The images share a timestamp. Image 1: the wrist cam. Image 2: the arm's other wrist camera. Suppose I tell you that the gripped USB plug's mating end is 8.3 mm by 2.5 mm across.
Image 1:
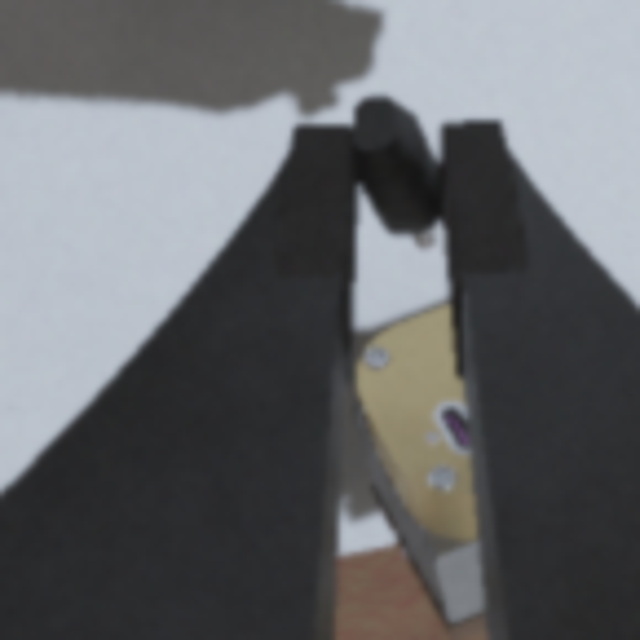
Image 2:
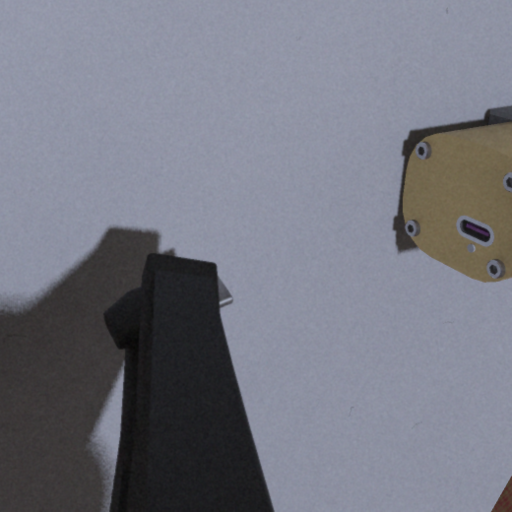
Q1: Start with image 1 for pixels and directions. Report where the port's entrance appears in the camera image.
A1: (458, 427)

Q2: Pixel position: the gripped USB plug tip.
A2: (425, 223)

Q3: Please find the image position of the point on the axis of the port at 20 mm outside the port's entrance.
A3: (451, 380)

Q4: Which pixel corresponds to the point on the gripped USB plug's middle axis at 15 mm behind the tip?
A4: (394, 163)

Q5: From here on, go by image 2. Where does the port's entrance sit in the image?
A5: (474, 230)

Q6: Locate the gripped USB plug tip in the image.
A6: (223, 286)

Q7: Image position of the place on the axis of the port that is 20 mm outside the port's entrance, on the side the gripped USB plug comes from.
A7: (407, 246)

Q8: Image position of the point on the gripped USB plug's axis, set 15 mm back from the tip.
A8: (155, 313)

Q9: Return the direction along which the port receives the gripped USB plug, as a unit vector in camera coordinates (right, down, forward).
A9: [0.91, -0.18, 0.37]

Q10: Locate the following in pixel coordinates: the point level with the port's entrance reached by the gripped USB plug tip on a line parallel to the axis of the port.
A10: (471, 229)

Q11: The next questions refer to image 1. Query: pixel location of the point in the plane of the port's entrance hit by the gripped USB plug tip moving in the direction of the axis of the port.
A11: (455, 423)

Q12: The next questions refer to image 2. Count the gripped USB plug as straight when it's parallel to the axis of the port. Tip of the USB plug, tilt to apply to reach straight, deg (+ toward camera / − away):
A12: -5.6°

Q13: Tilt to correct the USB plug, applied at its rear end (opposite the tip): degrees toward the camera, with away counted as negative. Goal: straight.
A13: 5.6°

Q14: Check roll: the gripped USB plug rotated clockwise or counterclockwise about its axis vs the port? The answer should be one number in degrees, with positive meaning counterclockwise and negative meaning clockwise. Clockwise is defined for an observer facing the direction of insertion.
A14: -22.1

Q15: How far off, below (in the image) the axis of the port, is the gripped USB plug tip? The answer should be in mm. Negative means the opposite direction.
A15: 0

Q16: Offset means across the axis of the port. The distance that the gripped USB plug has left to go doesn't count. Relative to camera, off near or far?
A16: Far

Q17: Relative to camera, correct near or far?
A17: Near

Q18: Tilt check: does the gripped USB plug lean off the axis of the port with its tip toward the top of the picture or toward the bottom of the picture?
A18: up

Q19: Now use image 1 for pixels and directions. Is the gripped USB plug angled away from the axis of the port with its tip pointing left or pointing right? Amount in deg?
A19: 9.4° right

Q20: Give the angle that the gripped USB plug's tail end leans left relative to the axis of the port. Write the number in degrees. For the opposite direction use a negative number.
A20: 9.4

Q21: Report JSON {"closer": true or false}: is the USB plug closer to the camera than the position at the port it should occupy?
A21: {"closer": false}

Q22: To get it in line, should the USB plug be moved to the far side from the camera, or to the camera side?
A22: To the camera side, 1 mm.
